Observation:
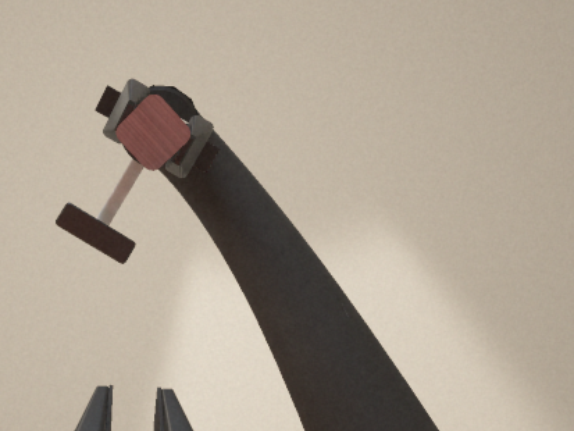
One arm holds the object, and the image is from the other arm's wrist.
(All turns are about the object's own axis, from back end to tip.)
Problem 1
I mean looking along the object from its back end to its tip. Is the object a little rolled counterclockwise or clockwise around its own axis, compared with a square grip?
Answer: Counterclockwise
